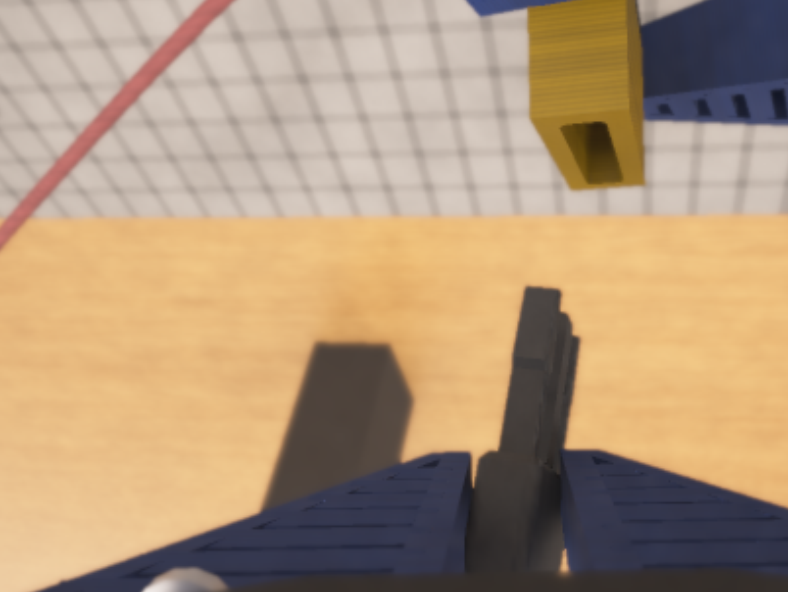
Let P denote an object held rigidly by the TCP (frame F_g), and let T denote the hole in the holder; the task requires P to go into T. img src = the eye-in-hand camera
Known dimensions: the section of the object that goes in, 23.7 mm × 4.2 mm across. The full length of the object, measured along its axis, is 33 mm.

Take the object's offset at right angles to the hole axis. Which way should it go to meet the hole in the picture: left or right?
Right
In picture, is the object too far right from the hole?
No
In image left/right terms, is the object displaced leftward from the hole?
Yes
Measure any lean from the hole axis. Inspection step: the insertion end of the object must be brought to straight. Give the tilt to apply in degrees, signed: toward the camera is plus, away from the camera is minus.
10°
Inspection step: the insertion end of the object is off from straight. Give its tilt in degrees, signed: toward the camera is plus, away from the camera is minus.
-10°
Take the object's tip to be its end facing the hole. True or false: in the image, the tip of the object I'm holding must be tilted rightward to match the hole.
False
